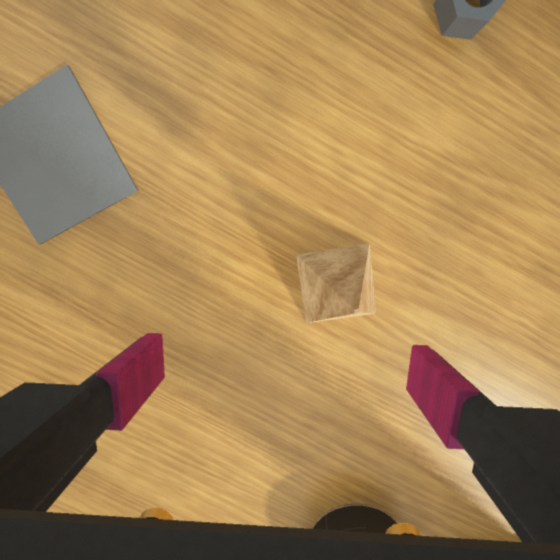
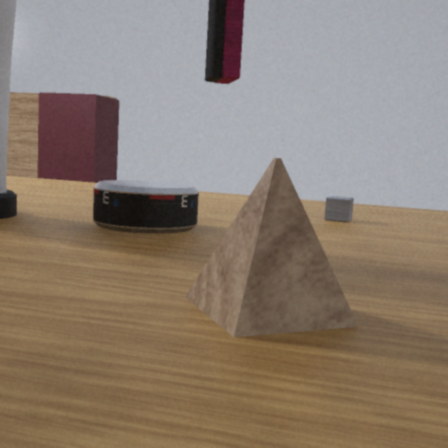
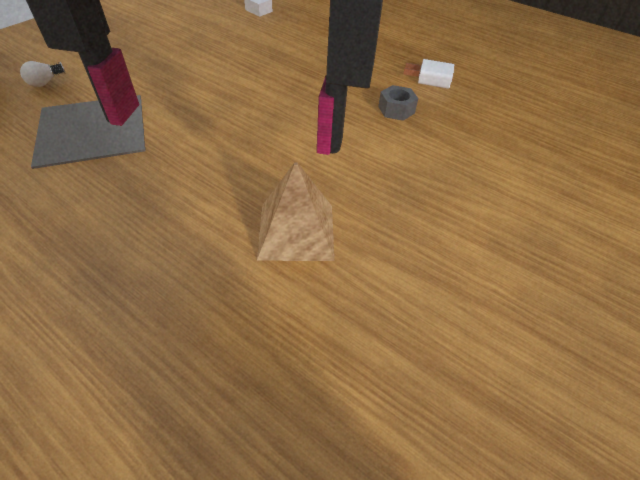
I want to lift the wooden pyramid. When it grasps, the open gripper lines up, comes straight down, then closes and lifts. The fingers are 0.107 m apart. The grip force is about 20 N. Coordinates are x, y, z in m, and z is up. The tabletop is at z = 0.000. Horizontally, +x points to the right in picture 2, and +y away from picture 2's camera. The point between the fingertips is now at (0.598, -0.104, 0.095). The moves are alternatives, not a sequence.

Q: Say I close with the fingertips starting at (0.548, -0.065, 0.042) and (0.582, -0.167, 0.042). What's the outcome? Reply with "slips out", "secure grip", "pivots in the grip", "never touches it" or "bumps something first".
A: secure grip

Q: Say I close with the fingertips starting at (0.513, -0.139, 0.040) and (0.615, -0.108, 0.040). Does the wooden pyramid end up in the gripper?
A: Yes

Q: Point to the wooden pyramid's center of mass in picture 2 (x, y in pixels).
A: (269, 272)

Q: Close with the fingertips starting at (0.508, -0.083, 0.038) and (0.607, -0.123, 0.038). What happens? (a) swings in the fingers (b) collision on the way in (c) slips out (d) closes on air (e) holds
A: c

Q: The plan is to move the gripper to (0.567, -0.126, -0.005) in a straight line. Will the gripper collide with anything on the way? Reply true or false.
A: true

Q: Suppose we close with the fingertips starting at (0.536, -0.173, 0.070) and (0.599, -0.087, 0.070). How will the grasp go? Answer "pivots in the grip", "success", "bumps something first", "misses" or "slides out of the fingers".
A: misses

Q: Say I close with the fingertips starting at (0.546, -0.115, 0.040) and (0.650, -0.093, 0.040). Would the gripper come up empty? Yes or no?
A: No

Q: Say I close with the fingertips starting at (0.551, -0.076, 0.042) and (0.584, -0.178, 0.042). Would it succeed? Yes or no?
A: Yes

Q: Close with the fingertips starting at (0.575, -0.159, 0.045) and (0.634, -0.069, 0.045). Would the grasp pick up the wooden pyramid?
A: No.

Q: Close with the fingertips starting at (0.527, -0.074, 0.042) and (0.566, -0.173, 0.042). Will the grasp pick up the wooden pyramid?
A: Yes

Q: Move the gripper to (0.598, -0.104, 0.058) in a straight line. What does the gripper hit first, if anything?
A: Nothing
